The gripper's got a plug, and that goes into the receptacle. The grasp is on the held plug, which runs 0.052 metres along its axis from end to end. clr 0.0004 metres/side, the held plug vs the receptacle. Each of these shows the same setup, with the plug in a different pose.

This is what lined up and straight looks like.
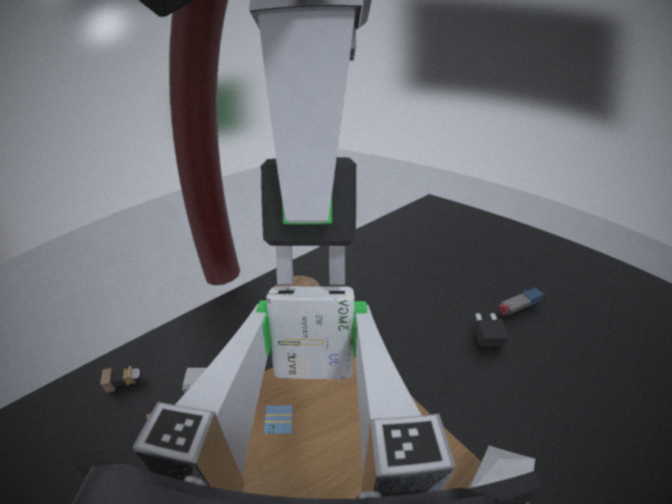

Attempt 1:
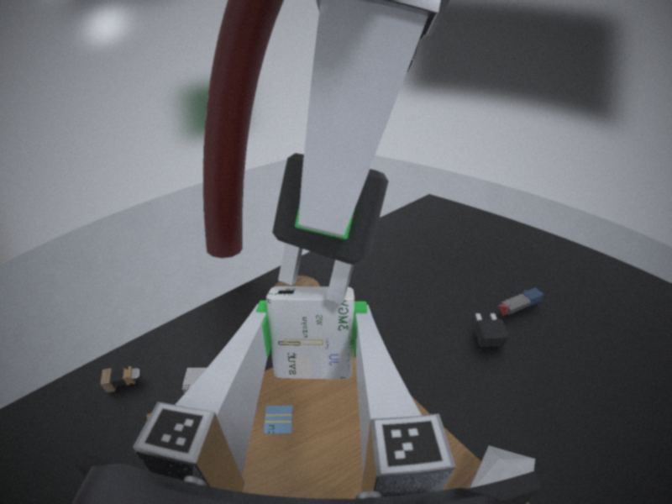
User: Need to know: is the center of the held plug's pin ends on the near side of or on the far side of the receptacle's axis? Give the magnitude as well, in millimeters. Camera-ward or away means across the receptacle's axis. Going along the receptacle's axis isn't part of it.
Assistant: 7 mm to the near side

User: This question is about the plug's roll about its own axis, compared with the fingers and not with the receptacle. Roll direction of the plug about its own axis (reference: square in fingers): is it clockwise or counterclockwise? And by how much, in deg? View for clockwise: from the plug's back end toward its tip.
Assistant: 17° clockwise

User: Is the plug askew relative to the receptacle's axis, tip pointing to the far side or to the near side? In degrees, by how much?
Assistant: 2° to the far side
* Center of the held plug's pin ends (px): (310, 291)

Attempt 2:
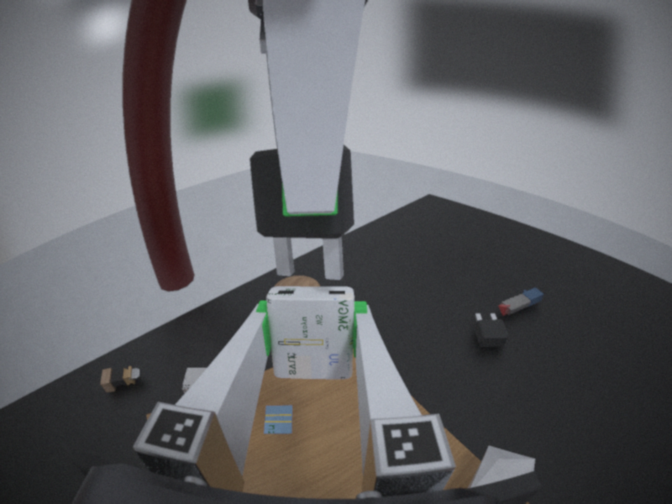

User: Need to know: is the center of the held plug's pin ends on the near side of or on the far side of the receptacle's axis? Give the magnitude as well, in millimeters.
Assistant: 3 mm to the near side

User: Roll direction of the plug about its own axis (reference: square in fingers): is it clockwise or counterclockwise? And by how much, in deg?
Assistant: 30° clockwise

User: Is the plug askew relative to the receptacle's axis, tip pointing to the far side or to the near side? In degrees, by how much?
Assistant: 3° to the far side
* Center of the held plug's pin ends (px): (309, 276)

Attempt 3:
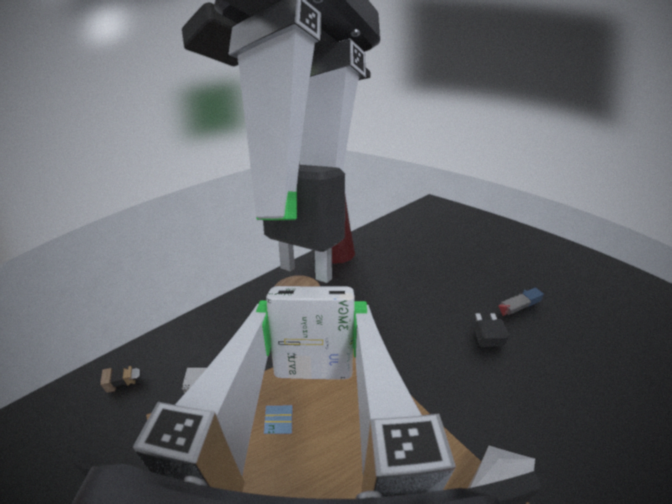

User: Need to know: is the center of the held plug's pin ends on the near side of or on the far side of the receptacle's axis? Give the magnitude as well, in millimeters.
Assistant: 21 mm to the far side

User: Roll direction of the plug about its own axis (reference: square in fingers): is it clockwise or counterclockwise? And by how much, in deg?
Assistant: 1° counterclockwise

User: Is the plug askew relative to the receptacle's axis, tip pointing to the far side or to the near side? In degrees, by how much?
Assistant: 10° to the far side
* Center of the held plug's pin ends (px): (305, 274)

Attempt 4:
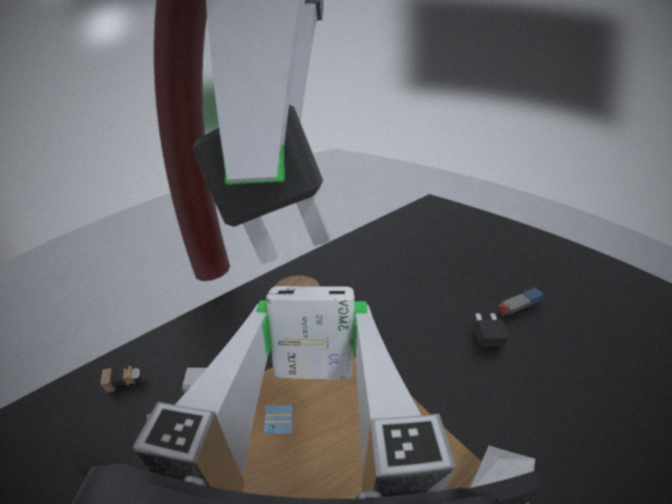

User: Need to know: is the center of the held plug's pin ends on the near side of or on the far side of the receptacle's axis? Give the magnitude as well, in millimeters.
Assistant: 12 mm to the near side

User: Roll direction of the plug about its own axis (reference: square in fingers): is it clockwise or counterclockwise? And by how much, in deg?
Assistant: 7° clockwise

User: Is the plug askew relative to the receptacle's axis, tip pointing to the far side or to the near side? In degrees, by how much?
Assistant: 4° to the far side
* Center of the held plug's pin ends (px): (295, 251)
